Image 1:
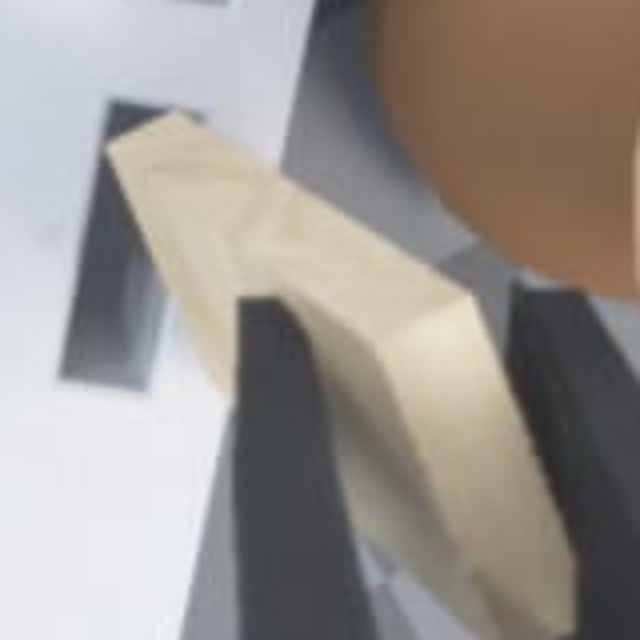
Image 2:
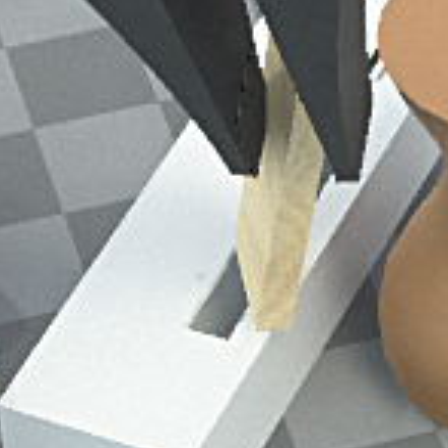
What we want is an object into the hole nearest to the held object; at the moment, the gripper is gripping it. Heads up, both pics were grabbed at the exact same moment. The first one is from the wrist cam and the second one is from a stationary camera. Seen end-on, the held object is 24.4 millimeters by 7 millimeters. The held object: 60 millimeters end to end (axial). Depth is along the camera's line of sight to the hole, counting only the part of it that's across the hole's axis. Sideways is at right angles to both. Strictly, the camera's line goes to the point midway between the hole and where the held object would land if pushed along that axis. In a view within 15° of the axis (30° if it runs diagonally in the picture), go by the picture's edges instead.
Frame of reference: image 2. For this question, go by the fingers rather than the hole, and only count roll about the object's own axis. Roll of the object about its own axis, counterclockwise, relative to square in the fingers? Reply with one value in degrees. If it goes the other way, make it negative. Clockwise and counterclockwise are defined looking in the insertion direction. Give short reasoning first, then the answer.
Across its tip, its midline runs from (244, 285) to (279, 284)
Square in the fingers, that would run from (244, 280) to (279, 289)
So it's rolled about 22° counterclockwise
Final answer: 22

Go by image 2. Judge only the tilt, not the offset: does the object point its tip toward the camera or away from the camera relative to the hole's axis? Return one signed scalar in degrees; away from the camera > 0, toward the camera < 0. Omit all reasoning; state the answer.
2

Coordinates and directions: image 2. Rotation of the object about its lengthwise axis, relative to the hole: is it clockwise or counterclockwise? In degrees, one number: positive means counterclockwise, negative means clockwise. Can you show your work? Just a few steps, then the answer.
Across its tip, its midline runs from (244, 285) to (279, 284)
Matched to the hole, that would run from (245, 277) to (278, 291)
So it's rolled about 34° counterclockwise
Final answer: 34

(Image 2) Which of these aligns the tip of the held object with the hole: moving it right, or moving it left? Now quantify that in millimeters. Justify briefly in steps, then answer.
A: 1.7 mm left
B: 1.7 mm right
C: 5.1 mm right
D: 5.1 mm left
Tip at (261, 284), hole at (235, 287)
Gap along the axis ≈ 1.4 mm
Pushed straight in, it lands at (262, 289)
Its miss has a component of 26.6 px right
Scale that way ≈ 5.18 px/mm
Offset = 26.6 / 5.18 = 5.1 mm
Final answer: D

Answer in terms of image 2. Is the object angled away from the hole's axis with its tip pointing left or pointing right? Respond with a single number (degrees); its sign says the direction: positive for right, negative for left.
-10

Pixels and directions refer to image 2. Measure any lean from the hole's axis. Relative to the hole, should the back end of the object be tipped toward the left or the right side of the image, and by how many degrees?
Toward the left side, 10 degrees

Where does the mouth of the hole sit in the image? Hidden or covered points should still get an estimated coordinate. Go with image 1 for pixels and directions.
(131, 251)

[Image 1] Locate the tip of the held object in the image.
(192, 248)

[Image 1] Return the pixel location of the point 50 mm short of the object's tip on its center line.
(424, 433)

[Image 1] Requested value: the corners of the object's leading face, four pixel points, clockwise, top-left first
(104, 145), (175, 109), (276, 348), (208, 384)

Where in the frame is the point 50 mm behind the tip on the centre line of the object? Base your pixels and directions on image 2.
(296, 94)

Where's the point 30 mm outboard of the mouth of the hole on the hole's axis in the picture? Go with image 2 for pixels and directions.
(227, 172)

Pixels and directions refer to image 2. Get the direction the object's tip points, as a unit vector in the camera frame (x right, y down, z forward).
[-0.16, 0.66, 0.74]

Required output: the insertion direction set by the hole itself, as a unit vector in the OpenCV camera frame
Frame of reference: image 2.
[0.01, 0.69, 0.73]

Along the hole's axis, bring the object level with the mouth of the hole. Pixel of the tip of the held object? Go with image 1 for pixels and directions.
(190, 244)

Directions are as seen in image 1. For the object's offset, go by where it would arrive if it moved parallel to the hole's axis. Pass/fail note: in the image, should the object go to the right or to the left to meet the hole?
To the left

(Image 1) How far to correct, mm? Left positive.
4.9 mm
